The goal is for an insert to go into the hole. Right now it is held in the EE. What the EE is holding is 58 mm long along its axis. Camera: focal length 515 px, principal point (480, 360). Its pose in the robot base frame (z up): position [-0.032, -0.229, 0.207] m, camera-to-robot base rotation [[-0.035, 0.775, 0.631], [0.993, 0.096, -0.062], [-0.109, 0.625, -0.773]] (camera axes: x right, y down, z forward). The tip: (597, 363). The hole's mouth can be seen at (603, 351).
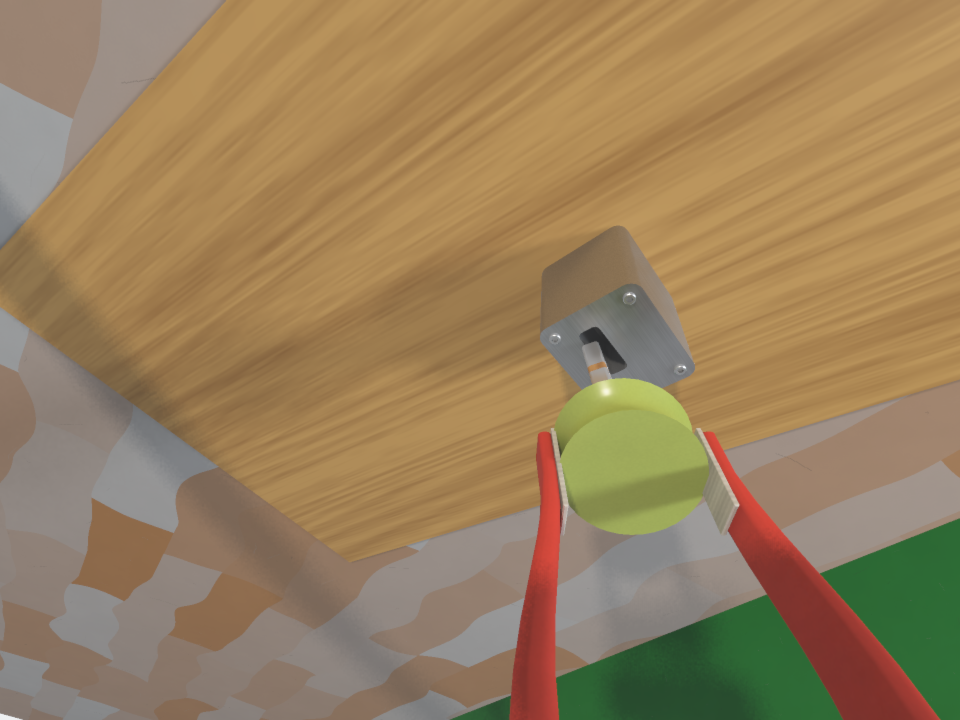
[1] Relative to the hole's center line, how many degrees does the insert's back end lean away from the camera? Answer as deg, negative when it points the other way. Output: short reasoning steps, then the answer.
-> Tip at (597, 363)
50 mm back along its center line: (627, 458)
If it were straight, that would be at (607, 464)
The difference has a component of 3.7 px closer to the camera
At about 2.12 px/mm, that's 3.7 / 2.12 = 1.7 mm
Its back end leans asin(1.7 / 50) = 2° that way, so its tip points farther from the camera
Final answer: -2

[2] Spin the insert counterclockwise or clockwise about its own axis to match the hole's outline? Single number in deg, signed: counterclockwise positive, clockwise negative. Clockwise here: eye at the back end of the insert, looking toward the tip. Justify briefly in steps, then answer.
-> Across its tip, its midline runs from (589, 366) to (604, 361)
Matched to the hole, that would run from (590, 367) to (604, 359)
So it's rolled about 15° clockwise
Final answer: 15

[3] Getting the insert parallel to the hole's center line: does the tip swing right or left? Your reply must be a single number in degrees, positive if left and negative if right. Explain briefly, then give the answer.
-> Tip at (597, 363)
50 mm back along its center line: (627, 458)
If it were straight, that would be at (607, 464)
The difference has a component of 19.8 px right
At about 3.31 px/mm, that's 19.8 / 3.31 = 6.0 mm
Its back end leans asin(6.0 / 50) = 7° that way, so its tip points left
Final answer: -7

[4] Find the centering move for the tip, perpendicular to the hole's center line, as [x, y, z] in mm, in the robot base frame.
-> [-5.9, 1.4, 0.0]

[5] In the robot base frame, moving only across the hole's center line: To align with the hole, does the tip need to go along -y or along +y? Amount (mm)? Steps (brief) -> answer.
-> Move right ≈ 2.9 mm, along [-0.26, 0.96, 0.00]
Move farther from the camera ≈ -5.3 mm, along [0.96, 0.26, 0.00]
y: 2.9 × 0.96 + -5.3 × 0.26 = 1.4 mm
Final answer: +y, 1.4 mm

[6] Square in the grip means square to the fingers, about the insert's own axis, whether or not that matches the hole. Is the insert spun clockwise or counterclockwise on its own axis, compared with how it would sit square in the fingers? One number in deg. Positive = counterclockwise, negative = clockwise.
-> 24

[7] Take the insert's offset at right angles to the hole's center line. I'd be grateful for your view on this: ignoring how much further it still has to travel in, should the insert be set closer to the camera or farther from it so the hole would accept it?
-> closer

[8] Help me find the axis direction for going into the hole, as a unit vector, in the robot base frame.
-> [0.00, 0.00, -1.00]

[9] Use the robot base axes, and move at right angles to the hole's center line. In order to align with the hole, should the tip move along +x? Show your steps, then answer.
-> Move right ≈ 2.9 mm, along [-0.26, 0.96, 0.00]
Move farther from the camera ≈ -5.3 mm, along [0.96, 0.26, 0.00]
x: 2.9 × -0.26 + -5.3 × 0.96 = -5.8 mm
Final answer: no
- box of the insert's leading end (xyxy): [581, 340, 612, 385]
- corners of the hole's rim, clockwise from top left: (576, 335), (596, 324), (629, 366), (609, 375)
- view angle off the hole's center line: 38°
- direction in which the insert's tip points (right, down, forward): [0.00, -0.58, 0.82]
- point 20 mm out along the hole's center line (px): (607, 386)
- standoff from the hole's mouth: 0.6 mm
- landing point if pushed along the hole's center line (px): (597, 362)
